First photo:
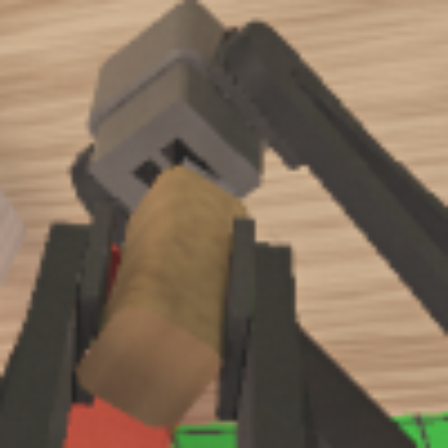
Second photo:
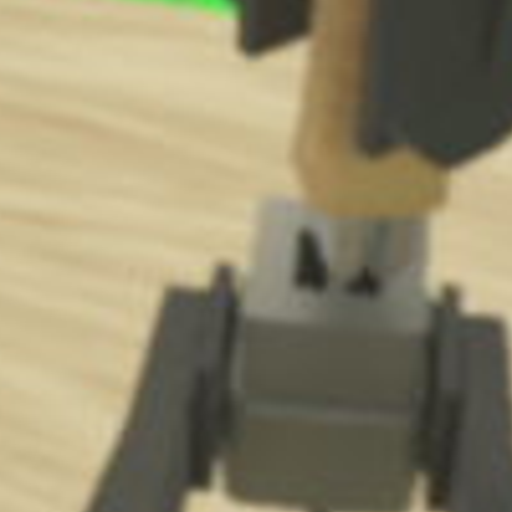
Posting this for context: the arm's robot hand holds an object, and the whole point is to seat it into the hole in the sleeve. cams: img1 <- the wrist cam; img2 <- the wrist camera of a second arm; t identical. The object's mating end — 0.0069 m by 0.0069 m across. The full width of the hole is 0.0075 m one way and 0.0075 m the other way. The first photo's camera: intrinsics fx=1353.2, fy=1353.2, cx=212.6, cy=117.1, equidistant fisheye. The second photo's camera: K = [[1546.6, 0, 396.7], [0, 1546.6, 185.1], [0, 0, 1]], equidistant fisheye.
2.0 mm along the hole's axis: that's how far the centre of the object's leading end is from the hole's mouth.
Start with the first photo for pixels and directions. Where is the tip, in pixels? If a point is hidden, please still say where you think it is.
(196, 188)
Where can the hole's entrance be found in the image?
(176, 175)
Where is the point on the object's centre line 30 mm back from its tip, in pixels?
(159, 327)
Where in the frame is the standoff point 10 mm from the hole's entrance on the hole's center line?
(171, 224)
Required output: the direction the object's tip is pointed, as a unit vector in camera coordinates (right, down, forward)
[0.11, -0.40, 0.91]
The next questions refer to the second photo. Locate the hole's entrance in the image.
(339, 261)
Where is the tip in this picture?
(358, 261)
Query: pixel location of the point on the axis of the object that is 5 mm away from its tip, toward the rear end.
(364, 211)
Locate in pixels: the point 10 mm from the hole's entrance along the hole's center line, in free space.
(347, 170)
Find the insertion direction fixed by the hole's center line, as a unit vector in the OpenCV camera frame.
[-0.09, 0.75, 0.65]
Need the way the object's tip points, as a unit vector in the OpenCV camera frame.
[-0.11, 0.83, 0.54]
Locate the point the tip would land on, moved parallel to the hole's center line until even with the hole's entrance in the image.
(356, 279)
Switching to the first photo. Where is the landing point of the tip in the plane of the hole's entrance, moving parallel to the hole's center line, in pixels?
(197, 178)
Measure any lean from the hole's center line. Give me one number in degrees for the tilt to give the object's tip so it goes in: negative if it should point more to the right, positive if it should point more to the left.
+5.0°
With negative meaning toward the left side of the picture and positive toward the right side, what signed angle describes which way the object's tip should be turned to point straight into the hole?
-5.0°
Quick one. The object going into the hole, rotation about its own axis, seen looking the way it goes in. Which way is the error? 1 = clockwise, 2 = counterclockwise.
2
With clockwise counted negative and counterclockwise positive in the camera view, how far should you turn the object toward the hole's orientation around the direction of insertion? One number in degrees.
-16.8°
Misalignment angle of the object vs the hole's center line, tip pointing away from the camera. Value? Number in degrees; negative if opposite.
6.2
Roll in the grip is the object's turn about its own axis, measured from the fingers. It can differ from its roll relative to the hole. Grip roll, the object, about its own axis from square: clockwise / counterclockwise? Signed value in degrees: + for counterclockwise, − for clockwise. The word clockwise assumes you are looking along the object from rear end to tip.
-26.3
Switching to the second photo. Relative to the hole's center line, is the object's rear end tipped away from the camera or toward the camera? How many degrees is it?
away, 7.9°
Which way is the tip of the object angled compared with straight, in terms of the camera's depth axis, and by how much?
Toward the camera, 7.9°
